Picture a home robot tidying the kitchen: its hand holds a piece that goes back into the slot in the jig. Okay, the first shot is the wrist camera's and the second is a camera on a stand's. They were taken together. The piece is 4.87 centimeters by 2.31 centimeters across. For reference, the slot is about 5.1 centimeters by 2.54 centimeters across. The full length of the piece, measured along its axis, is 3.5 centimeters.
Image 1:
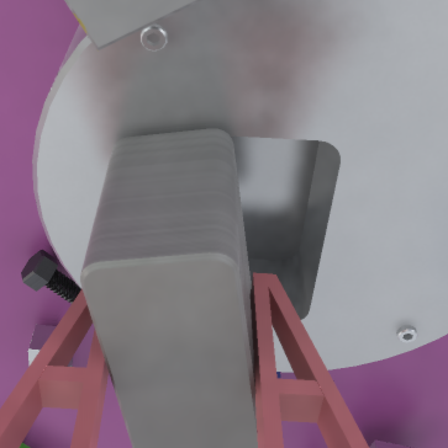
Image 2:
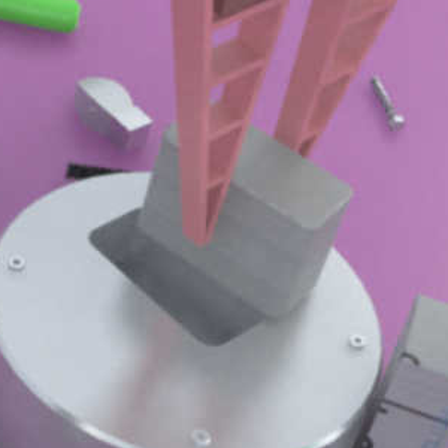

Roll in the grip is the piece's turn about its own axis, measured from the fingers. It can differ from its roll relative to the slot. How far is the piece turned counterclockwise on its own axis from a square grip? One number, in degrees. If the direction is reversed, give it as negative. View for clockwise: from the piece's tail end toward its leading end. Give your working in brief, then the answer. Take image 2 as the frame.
Across its leading end, its midline runs from (157, 208) to (297, 301)
Square in the fingers, that would run from (167, 202) to (287, 308)
So it's rolled about 10° counterclockwise
Final answer: 10
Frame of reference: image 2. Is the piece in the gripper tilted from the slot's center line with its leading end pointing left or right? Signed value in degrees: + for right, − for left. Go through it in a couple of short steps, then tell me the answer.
Leading end at (225, 253)
30 mm back along its center line: (253, 174)
If it were straight, that would be at (250, 172)
The difference has a component of 2.7 px right
At about 3.84 px/mm, that's 2.7 / 3.84 = 0.7 mm
Its tail end leans asin(0.7 / 30) = 1° that way, so its leading end points left
Final answer: -1
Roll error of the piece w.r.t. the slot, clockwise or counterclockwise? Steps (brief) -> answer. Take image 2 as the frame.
Across its leading end, its midline runs from (157, 208) to (297, 301)
Matched to the slot, that would run from (167, 202) to (287, 308)
So it's rolled about 10° counterclockwise
Final answer: counterclockwise
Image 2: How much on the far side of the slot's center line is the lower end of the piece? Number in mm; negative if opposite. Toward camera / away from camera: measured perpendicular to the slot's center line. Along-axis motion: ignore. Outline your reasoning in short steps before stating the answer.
Image 2: leading end at (225, 253), slot at (177, 274)
Image 1: leading end at (188, 231), slot at (263, 239)
Let g be the gap along the axis, d the offset away from image 2's camera, and s the offset to the right in image 2
s ≈ 11.1 mm
In image 2 it looks 9.1 mm out along the axis: 0.73 g + 0.68 d - 0.01 s = 9.1
In image 1 it looks -15.1 mm across the axis (right is positive): -0.91 d - 0.41 s = -15.1
Solving: g = 1.8 mm, d = 11.6 mm
Final answer: 11.6
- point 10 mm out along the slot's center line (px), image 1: (266, 274)
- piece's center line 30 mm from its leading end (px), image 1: (181, 348)
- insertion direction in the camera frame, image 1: [0.04, -0.55, 0.83]
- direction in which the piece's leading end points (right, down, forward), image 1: [0.04, -0.53, 0.85]
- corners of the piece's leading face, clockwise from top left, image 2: (134, 226), (179, 190), (317, 281), (275, 321)
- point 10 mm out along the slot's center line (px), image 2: (184, 247)
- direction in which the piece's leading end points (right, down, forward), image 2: [-0.14, 0.73, 0.67]
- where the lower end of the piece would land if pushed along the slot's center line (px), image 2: (224, 258)
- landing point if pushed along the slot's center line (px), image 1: (188, 225)
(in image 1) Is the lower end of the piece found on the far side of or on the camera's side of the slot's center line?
camera's side
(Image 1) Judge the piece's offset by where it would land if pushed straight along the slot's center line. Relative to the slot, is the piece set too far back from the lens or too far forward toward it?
Too far forward toward the lens, 4.1 mm.
